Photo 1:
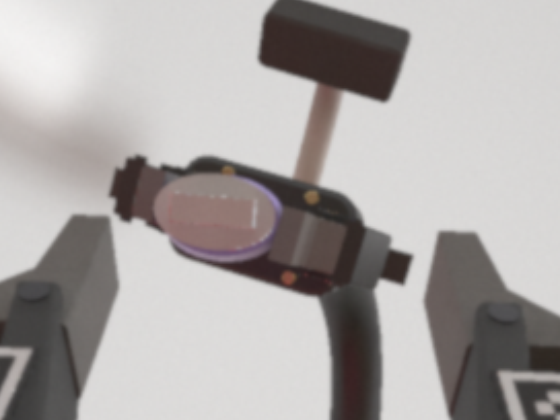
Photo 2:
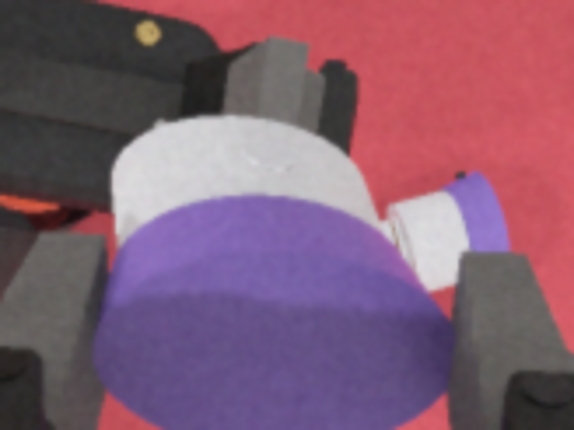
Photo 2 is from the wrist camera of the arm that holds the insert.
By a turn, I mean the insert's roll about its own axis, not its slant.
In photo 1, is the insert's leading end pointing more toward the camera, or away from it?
toward
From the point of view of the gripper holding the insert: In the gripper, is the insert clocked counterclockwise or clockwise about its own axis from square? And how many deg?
clockwise, 11.8°
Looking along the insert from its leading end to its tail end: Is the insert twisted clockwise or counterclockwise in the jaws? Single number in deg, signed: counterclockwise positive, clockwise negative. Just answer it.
11.8
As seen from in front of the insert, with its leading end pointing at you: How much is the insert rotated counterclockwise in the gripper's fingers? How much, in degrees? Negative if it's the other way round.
11.8
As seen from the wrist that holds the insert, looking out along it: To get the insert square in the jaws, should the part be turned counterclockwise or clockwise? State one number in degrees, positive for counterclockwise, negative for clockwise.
11.8
